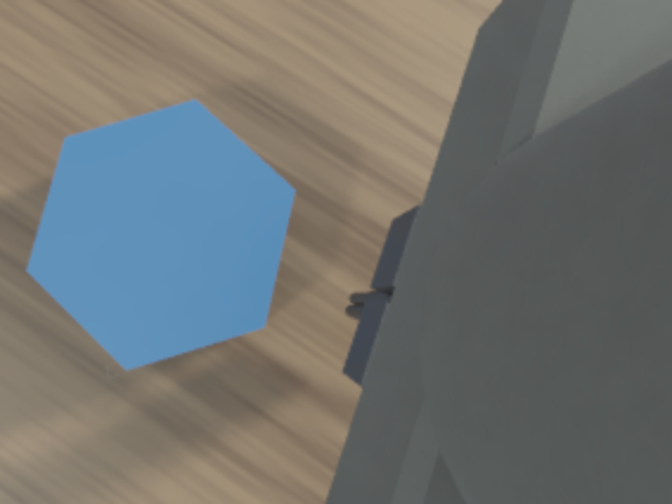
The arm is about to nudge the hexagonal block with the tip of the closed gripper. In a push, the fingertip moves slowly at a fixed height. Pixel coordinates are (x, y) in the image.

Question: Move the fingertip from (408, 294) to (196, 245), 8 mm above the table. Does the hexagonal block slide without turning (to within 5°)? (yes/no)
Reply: yes
